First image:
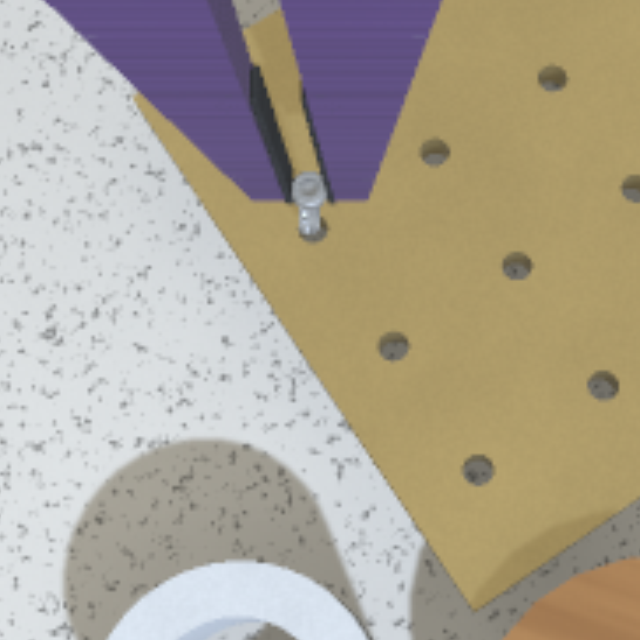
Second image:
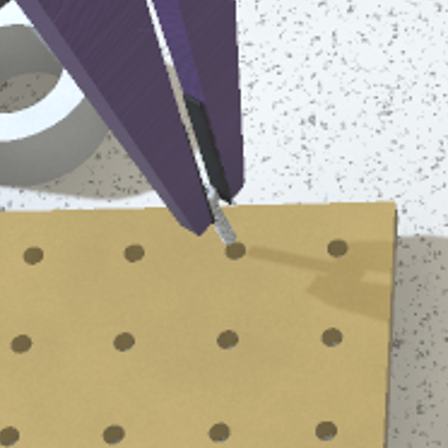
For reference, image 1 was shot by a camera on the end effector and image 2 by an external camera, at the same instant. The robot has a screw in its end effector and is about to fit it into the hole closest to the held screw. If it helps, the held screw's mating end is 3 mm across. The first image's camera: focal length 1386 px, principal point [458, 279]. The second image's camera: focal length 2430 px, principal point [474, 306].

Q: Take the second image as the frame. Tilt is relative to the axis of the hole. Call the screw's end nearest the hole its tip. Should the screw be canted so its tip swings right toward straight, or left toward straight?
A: Left
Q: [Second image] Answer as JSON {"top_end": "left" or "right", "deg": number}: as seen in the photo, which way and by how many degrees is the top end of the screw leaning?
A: {"top_end": "left", "deg": 7}
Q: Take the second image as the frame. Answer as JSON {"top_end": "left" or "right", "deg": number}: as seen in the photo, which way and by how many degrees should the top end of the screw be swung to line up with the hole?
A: {"top_end": "right", "deg": 7}
